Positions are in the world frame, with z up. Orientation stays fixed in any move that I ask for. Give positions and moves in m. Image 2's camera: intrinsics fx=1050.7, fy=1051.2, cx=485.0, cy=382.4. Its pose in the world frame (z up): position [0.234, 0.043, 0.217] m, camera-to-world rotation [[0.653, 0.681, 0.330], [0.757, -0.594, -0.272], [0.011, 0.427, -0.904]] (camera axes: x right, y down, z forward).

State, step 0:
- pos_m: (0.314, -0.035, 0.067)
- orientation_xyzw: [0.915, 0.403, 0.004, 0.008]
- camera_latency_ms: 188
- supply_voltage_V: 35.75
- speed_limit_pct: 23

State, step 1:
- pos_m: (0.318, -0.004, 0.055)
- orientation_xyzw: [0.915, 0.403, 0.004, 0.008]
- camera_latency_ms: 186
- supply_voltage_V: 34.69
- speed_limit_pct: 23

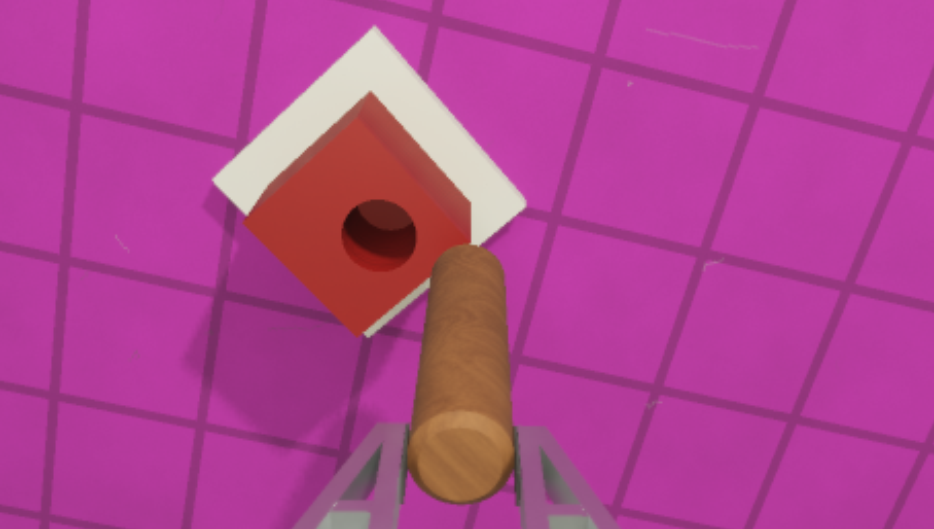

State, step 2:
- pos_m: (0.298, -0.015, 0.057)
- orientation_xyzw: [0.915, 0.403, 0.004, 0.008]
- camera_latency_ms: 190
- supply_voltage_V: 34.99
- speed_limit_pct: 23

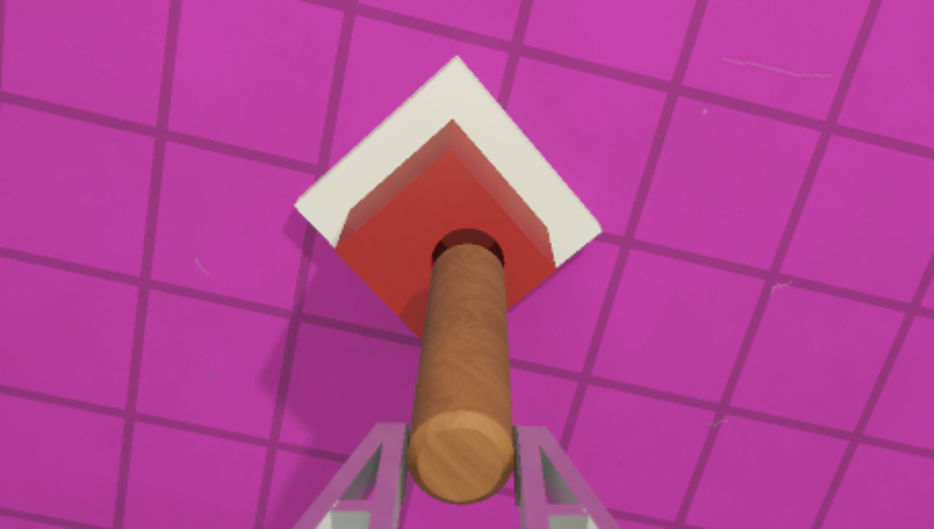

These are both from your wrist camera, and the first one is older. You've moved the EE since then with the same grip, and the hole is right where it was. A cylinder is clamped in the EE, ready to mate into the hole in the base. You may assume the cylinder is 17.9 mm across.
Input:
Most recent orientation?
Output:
[0.915, 0.403, 0.004, 0.008]
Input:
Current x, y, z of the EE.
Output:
(0.298, -0.015, 0.057)
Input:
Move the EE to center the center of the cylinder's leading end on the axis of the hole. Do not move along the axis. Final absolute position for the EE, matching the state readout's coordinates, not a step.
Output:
(0.298, -0.015, 0.057)
